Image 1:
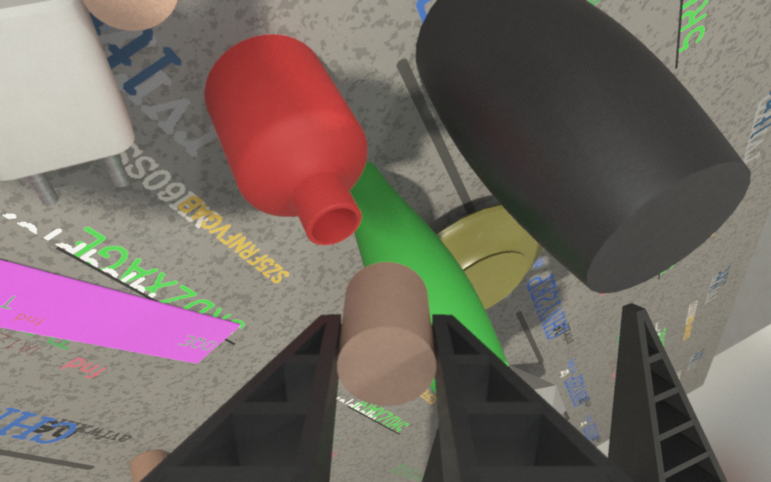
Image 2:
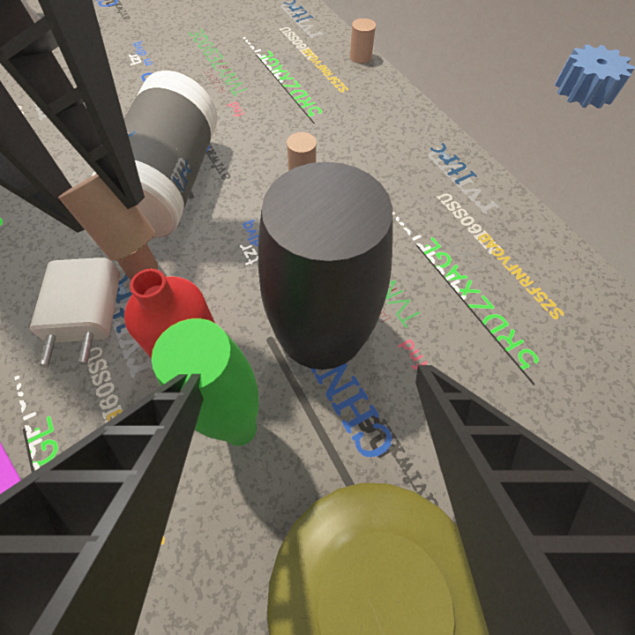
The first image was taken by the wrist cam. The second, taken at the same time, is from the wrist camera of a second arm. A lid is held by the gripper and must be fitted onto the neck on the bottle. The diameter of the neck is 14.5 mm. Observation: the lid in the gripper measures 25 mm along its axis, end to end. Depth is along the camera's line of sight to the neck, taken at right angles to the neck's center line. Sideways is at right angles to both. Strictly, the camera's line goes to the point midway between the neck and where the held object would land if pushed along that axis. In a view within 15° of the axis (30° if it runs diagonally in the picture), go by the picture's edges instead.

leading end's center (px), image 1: (386, 297)
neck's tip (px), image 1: (334, 225)
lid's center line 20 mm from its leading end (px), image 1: (386, 352)
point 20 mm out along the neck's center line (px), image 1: (366, 287)
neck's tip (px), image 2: (147, 282)
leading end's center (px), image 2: (133, 245)
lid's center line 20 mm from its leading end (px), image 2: (94, 195)
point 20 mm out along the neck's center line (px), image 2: (128, 252)
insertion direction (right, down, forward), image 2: [0.00, 0.48, 0.88]
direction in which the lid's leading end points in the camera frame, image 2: [0.41, 0.74, 0.54]
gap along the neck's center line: 24.1 mm
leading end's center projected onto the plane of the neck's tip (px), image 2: (155, 282)
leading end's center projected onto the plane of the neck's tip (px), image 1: (347, 222)
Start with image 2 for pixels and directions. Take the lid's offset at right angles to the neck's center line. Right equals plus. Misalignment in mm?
2.7 mm
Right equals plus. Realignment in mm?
-2.7 mm
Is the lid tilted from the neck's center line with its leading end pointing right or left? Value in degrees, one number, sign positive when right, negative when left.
6.4
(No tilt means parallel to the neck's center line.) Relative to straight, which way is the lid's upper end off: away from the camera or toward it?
Its upper end is off away from the camera.
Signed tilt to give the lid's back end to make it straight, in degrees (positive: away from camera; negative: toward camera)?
-33.9°
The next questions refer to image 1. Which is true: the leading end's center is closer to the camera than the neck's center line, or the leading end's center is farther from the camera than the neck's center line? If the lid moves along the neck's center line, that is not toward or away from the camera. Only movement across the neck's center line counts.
farther
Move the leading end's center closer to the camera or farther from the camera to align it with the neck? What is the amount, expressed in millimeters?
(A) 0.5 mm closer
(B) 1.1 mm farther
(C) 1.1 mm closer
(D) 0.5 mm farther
C
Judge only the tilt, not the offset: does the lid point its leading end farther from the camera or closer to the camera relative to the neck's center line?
farther
